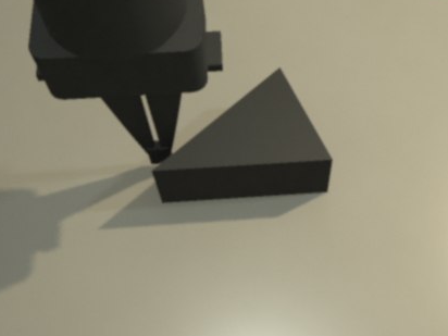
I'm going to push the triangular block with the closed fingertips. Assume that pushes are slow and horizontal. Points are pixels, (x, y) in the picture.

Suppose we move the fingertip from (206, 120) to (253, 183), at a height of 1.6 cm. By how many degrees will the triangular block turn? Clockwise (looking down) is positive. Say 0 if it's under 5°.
-29
